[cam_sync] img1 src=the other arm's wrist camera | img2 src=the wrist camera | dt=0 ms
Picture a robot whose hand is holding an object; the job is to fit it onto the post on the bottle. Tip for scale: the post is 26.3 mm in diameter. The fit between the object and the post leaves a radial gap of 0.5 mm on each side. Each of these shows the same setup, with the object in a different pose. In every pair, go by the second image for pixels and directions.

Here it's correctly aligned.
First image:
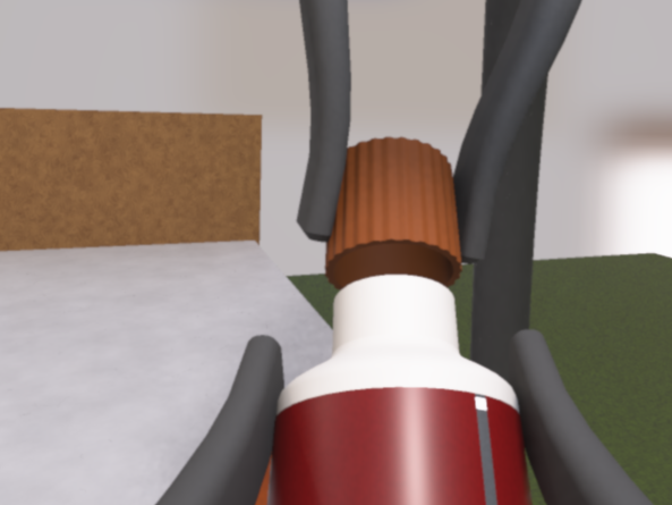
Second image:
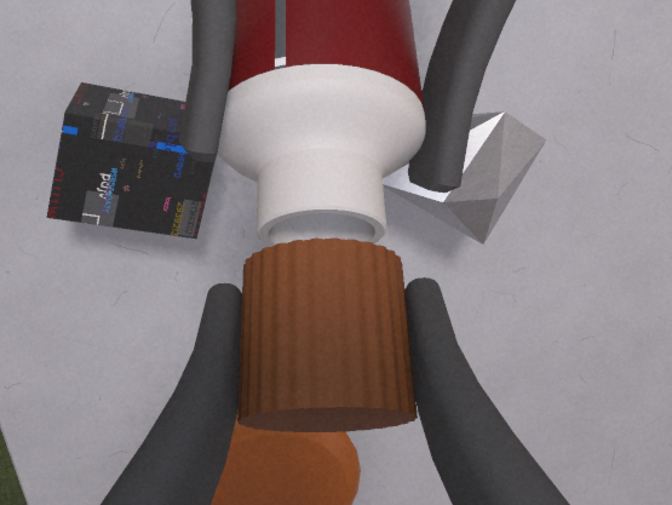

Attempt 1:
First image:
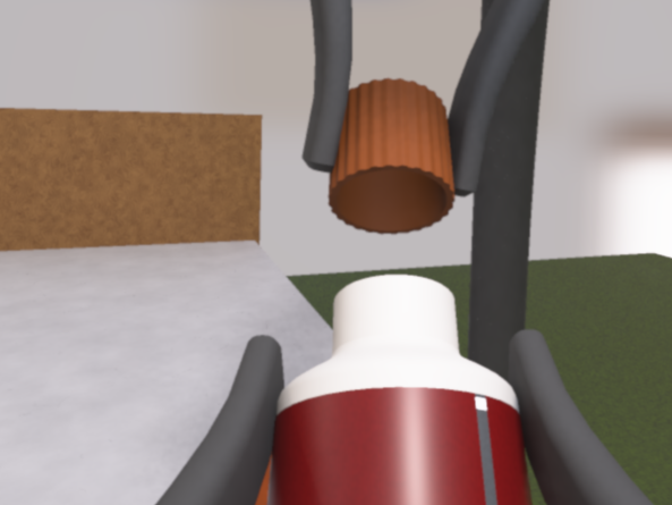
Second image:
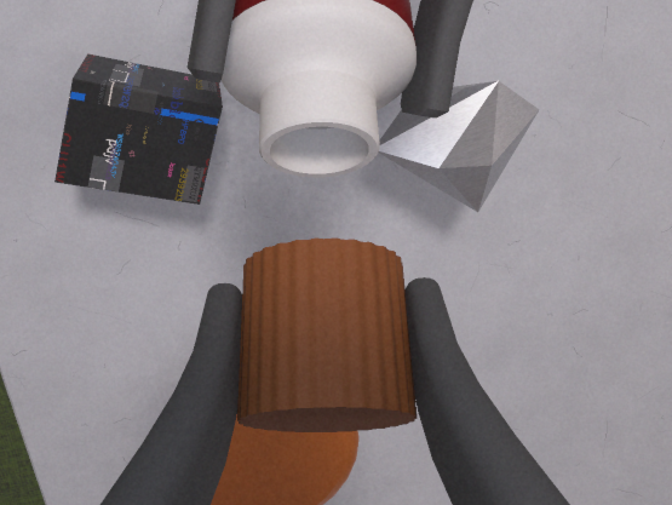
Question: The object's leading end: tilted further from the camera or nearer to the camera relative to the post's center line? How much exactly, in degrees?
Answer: 0 degrees
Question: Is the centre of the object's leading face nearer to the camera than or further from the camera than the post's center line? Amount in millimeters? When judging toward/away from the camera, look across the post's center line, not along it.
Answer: nearer, 0.1 mm
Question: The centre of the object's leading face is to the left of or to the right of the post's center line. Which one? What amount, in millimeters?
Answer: 0.0 mm
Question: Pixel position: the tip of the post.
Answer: (319, 151)
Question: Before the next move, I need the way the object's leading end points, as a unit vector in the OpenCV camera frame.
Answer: [-0.01, -0.83, 0.56]

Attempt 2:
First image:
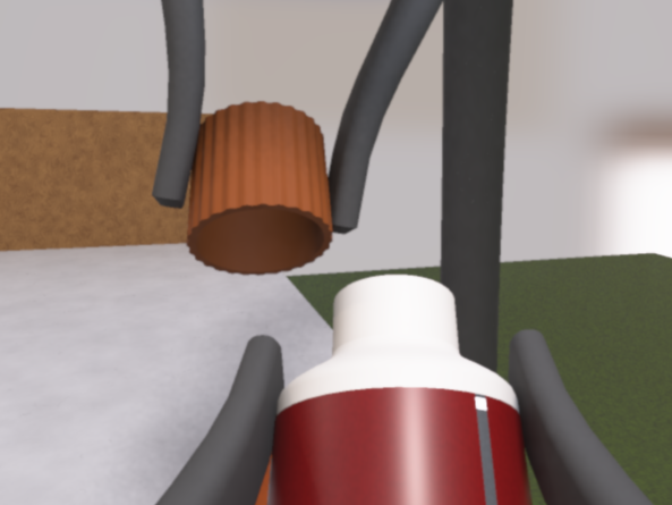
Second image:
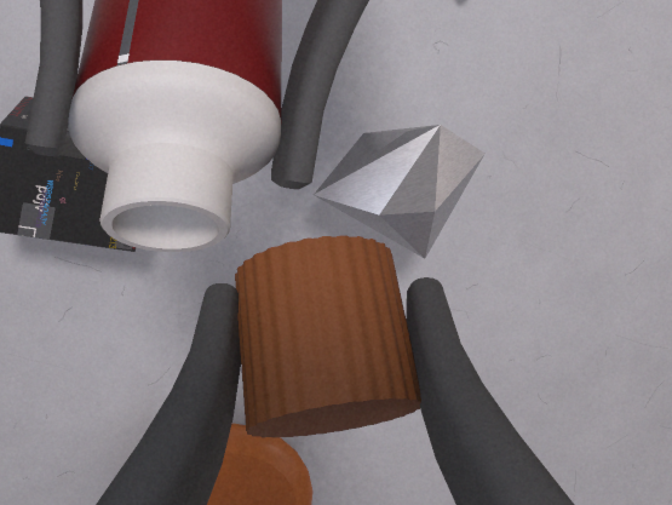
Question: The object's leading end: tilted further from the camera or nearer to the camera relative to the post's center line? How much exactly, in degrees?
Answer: nearer, 1 degree
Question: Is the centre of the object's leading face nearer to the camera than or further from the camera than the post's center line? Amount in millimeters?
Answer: nearer, 4.3 mm
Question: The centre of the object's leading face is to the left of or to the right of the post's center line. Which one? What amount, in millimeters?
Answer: right, 29.9 mm
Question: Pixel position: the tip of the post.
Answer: (165, 228)
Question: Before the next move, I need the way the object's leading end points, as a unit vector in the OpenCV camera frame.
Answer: [-0.13, -0.81, 0.57]

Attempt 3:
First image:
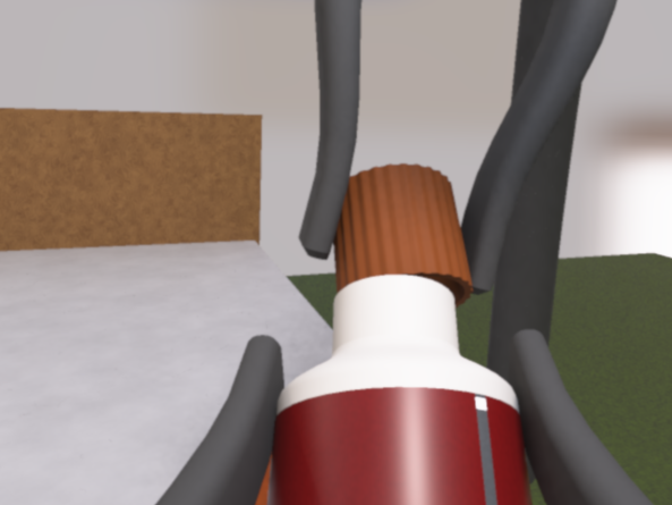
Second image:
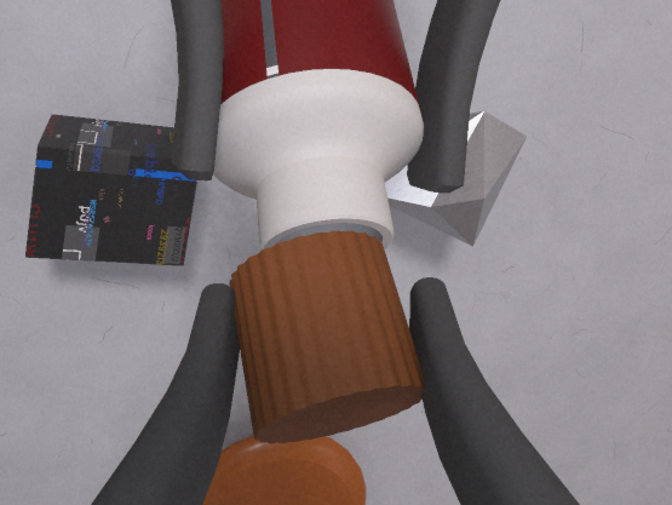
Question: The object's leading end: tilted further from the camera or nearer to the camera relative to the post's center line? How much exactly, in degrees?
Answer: further, 2 degrees
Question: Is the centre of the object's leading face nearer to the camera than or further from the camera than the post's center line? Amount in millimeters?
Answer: further, 3.8 mm
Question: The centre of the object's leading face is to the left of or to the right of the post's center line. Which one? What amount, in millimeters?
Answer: left, 4.4 mm
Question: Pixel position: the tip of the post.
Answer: (327, 246)
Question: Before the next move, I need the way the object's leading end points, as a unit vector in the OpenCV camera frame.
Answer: [-0.22, -0.77, 0.59]

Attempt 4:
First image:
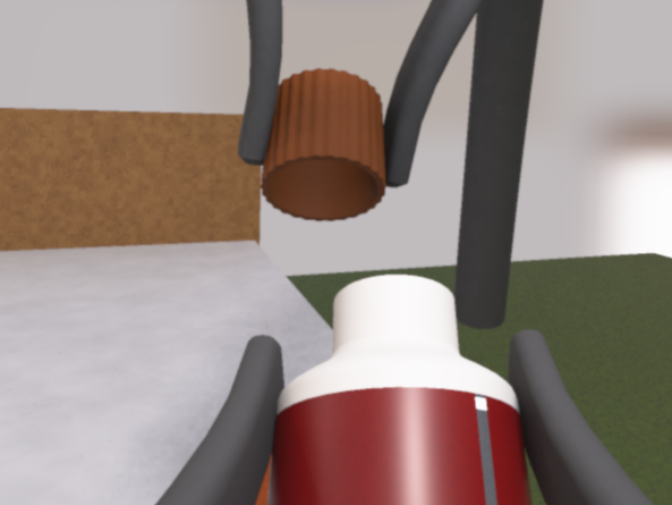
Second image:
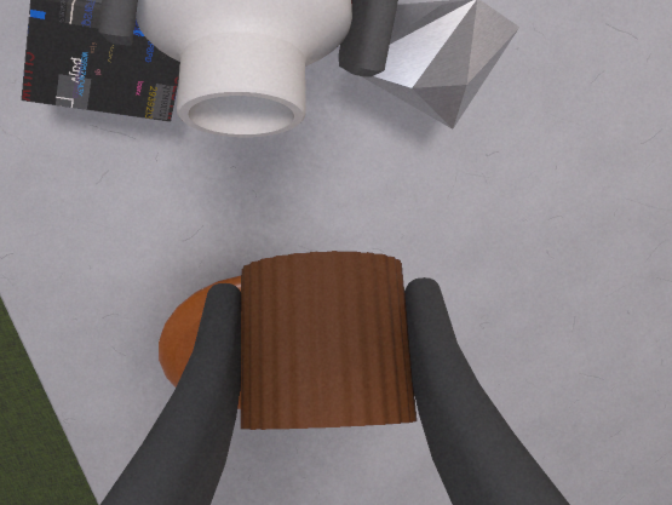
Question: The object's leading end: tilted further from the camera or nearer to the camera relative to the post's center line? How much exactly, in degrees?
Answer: further, 2 degrees
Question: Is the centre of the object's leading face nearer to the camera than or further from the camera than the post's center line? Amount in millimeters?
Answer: further, 4.7 mm
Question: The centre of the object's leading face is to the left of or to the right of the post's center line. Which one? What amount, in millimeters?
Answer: right, 16.1 mm
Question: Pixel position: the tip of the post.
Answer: (241, 116)
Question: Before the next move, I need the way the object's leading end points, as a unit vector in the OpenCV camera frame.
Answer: [-0.04, -0.90, 0.44]
